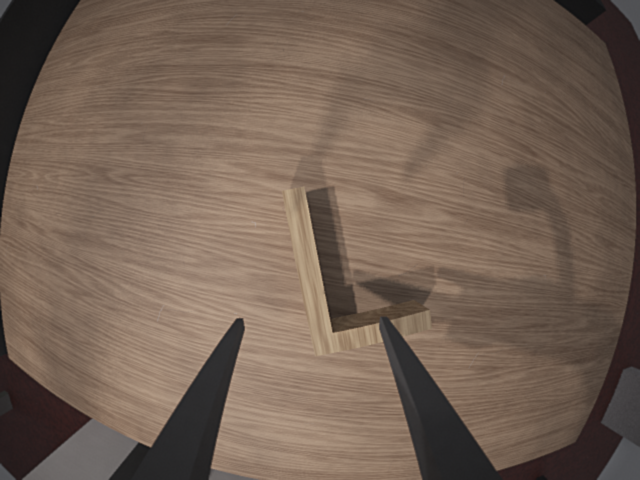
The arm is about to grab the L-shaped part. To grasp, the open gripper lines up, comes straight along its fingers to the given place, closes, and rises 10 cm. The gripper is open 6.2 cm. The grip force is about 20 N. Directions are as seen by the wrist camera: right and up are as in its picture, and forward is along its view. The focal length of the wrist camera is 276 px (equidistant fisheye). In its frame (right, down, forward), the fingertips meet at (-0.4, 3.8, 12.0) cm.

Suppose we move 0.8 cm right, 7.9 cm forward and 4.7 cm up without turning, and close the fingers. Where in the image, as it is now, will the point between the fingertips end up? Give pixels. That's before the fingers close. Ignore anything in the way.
(326, 227)

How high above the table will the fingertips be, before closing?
1.4 cm

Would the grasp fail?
No

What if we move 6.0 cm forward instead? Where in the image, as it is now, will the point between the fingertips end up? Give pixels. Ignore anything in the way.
(314, 296)

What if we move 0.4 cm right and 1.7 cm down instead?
(321, 358)

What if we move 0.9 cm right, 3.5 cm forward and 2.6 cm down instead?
(329, 347)

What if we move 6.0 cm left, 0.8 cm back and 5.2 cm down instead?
(196, 414)

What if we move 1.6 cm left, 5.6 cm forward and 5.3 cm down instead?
(292, 370)

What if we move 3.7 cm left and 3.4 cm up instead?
(229, 248)

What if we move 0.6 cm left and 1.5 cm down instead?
(300, 354)

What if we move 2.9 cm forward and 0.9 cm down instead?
(313, 324)
